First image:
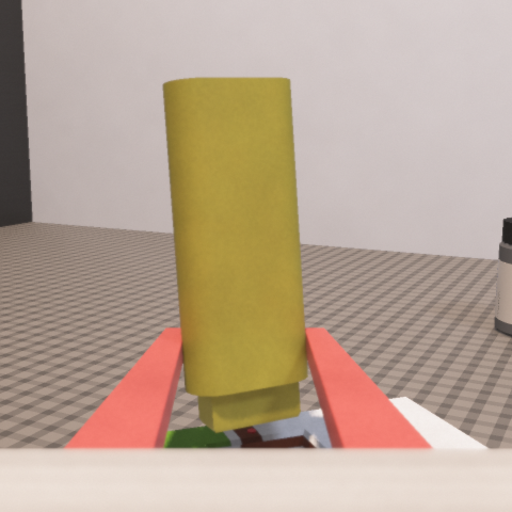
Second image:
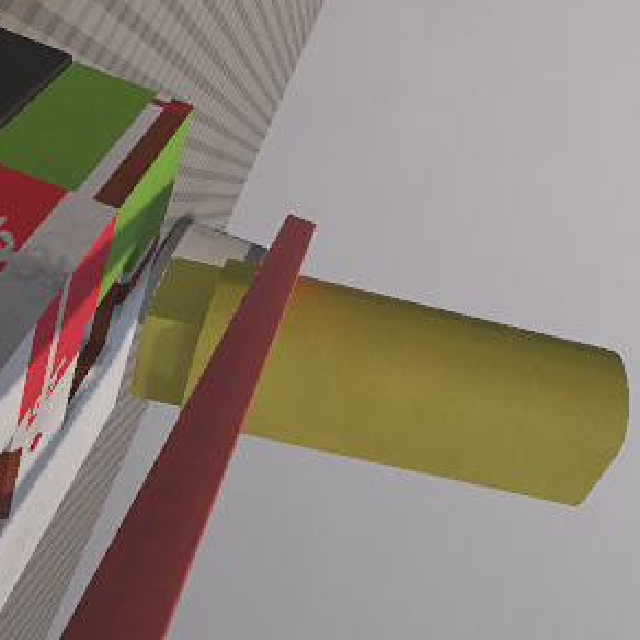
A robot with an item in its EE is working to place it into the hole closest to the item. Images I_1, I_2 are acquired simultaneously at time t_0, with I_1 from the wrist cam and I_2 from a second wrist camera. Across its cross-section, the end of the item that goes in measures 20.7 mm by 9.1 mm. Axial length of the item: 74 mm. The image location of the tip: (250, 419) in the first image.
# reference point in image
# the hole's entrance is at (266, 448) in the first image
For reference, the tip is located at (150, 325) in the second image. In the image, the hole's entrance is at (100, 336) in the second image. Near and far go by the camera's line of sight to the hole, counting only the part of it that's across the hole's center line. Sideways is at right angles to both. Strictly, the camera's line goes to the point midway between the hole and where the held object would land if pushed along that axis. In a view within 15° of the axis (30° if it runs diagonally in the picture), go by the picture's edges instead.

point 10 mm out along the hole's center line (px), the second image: (160, 359)
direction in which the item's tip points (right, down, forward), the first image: [0.07, 0.99, 0.08]
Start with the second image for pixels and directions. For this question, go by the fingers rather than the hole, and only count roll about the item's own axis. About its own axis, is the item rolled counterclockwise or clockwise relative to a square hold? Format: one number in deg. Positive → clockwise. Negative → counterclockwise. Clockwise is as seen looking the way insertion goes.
-22.9
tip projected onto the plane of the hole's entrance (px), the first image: (250, 446)
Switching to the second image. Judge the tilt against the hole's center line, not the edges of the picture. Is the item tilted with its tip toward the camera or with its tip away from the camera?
It's tilted 1.8° with its tip toward the camera.
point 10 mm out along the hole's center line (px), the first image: (267, 405)
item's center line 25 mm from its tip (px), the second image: (305, 361)
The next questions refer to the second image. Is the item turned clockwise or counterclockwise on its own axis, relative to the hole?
counterclockwise
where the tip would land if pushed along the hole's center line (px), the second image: (111, 310)
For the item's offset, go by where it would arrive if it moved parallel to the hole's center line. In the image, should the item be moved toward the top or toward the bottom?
Bottom
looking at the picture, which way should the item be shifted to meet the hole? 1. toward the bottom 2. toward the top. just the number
1
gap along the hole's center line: 6.5 mm
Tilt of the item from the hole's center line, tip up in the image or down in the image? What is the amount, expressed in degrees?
6.3° down
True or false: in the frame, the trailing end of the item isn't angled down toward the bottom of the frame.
True
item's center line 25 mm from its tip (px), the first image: (242, 308)
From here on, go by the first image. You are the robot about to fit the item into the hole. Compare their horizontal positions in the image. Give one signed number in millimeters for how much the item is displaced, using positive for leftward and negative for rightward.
+3.7 mm
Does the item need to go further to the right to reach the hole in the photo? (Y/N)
Y
